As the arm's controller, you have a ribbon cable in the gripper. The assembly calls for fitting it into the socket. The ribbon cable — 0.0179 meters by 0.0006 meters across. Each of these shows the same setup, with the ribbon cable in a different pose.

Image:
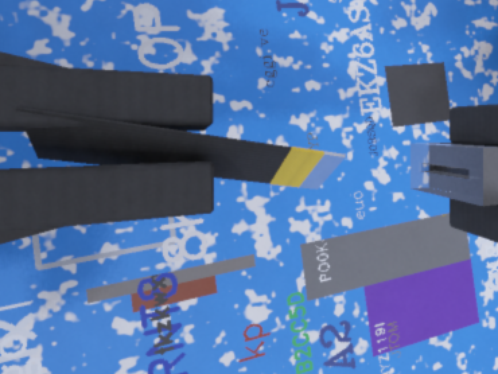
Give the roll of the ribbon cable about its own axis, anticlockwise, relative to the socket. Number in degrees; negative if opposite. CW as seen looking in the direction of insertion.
+26
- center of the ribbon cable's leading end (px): [330, 173]

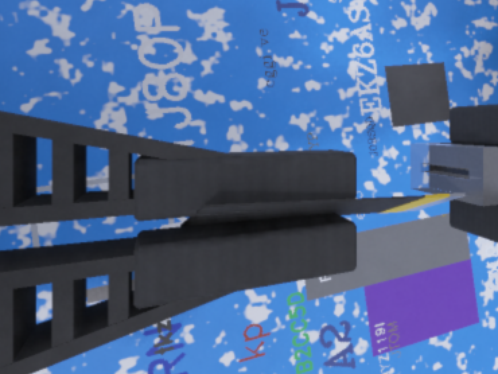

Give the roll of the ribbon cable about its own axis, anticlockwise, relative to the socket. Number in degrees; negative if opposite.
+18
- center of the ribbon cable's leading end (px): [438, 202]

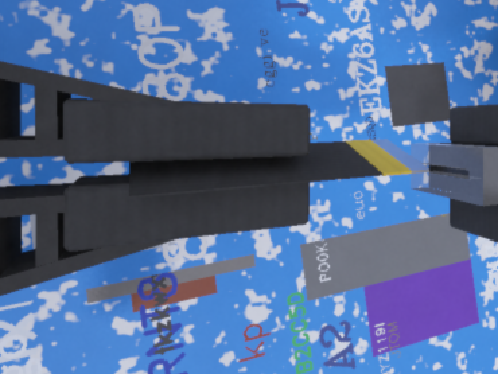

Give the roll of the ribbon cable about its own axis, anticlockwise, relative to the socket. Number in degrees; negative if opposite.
-17
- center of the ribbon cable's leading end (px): [406, 154]

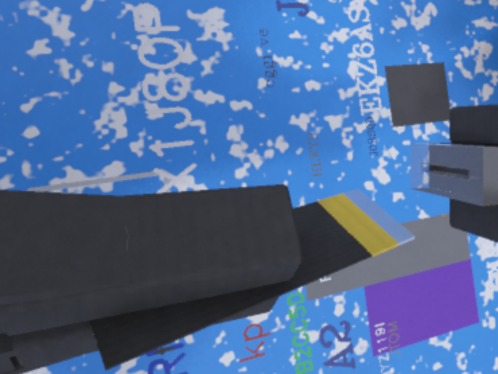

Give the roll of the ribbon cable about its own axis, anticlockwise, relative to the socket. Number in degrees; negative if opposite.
-25
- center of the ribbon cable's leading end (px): [384, 212]

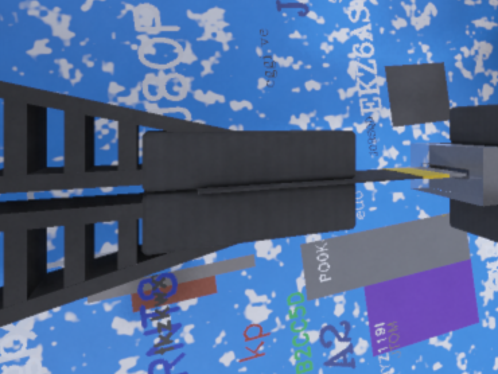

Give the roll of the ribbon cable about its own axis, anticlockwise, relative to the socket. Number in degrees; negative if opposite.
0
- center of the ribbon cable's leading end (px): [441, 170]

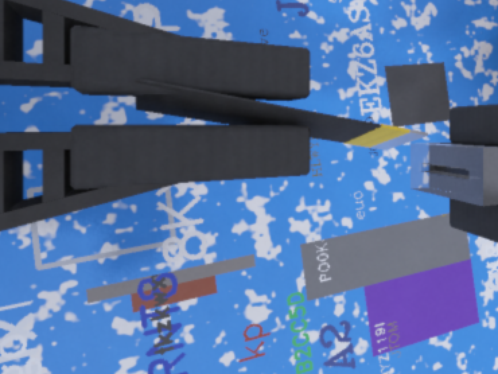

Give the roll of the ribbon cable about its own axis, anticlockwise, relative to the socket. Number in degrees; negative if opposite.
+12
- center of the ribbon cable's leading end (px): [405, 142]

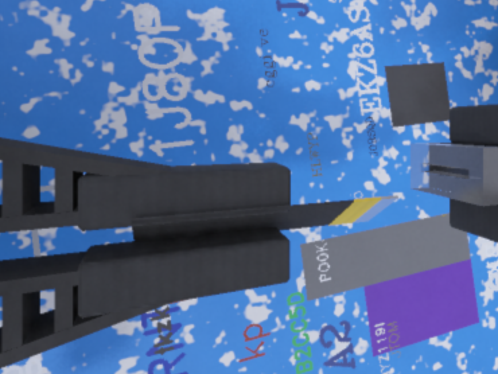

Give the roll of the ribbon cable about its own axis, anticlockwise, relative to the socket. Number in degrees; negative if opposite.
+26
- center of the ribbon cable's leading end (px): [381, 209]

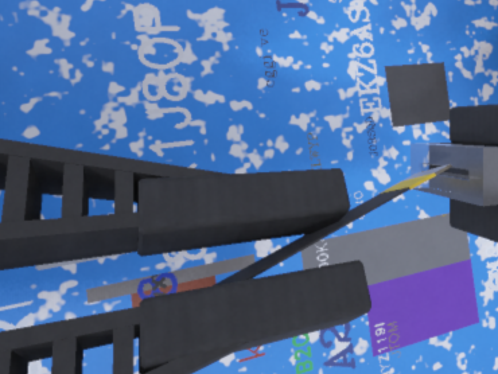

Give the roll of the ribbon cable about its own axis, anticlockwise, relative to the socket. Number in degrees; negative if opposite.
+13
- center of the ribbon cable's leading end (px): [432, 170]
